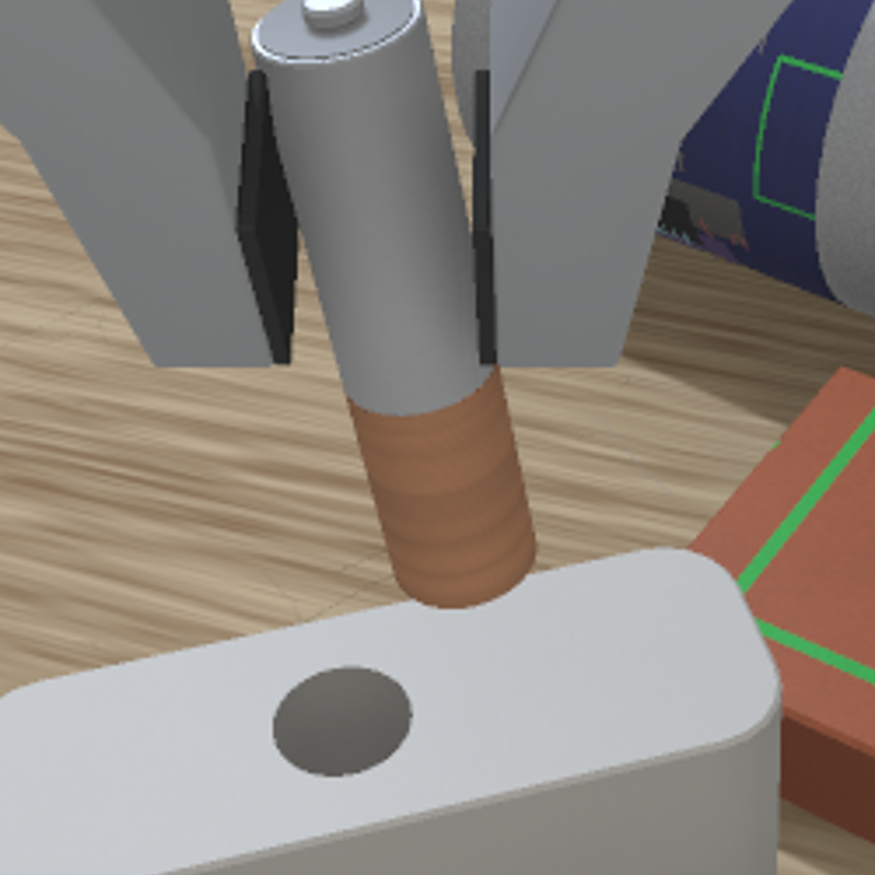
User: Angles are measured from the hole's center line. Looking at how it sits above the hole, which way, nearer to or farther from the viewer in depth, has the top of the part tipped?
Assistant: Away from the viewer

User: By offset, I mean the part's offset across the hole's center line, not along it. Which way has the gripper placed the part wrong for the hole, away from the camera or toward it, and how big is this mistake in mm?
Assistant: Toward the camera, 3.7 mm.

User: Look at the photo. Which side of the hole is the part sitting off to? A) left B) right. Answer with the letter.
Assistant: B

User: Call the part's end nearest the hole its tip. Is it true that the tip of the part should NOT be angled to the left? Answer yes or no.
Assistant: no

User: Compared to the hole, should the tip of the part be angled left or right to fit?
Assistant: Left.
